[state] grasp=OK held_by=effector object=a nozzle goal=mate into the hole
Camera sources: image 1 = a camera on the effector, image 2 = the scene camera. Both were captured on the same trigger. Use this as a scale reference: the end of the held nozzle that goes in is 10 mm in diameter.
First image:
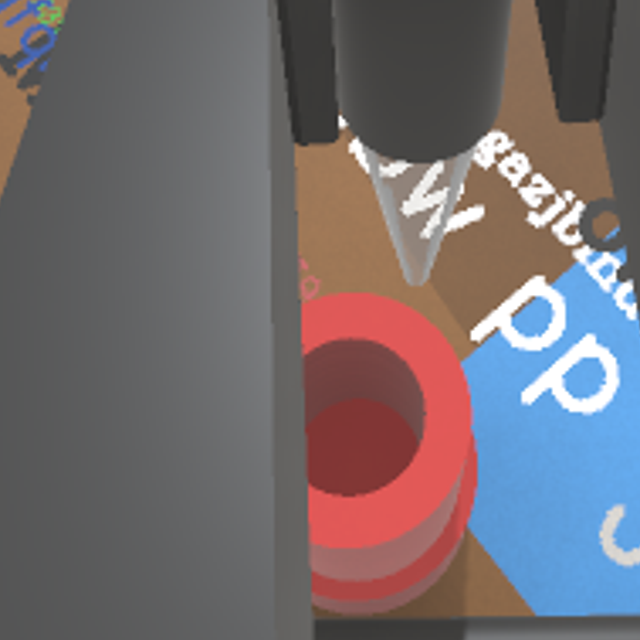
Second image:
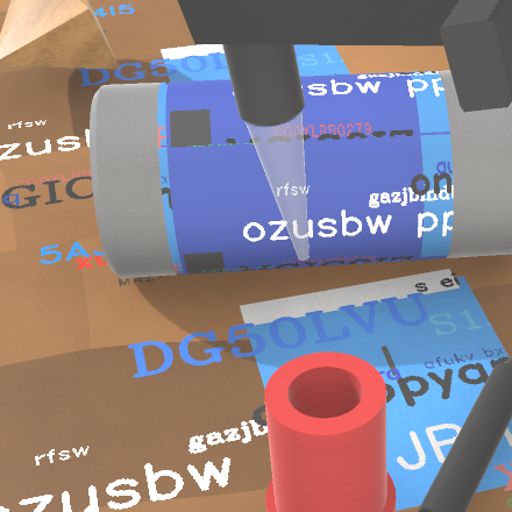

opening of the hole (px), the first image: [350, 415]
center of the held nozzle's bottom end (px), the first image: [416, 274]
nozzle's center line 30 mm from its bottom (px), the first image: [419, 94]
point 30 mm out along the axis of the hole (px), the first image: [339, 342]
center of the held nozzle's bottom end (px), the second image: [304, 257]
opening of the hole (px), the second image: [325, 391]
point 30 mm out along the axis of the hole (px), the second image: [319, 270]
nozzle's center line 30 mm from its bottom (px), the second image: [272, 111]
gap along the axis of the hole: 26.7 mm
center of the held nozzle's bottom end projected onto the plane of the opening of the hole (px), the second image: [310, 364]
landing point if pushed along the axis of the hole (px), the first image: [413, 348]
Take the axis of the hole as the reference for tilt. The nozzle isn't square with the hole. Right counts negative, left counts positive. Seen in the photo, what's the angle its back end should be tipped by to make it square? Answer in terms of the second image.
-7°
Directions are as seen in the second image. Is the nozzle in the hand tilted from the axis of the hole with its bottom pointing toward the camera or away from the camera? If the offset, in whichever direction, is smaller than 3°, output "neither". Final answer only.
toward
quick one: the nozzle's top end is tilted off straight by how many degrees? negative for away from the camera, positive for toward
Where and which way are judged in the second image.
-4°
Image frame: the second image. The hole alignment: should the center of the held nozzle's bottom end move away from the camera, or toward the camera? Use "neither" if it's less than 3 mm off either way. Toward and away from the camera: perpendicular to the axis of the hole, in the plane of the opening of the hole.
toward
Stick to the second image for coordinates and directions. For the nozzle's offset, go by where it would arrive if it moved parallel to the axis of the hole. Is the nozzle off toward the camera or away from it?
away
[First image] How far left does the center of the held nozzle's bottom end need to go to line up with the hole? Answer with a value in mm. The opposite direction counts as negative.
+6.2
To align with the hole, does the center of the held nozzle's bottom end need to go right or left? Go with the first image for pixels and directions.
left
